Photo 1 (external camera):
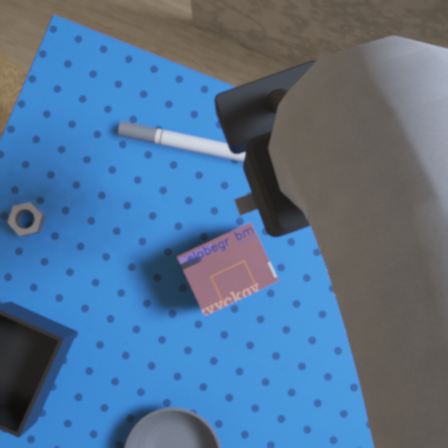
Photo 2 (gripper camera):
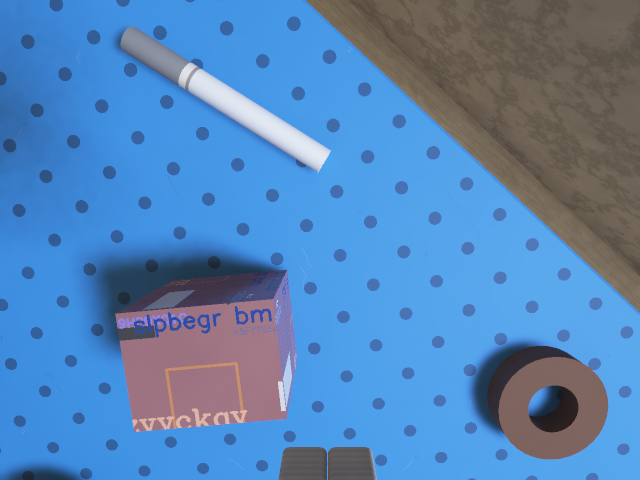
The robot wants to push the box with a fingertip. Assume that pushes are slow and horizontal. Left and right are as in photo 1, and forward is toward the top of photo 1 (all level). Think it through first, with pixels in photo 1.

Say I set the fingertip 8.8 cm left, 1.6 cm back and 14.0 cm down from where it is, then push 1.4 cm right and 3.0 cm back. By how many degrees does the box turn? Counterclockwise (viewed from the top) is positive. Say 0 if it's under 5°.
Center of mass: (227, 267)
Path: (184, 228) to (199, 258)
Looking along the push, its line passes 2.1 cm right of the center of mass.
Pushing on the right turns it counterclockwise.
Answer: 10
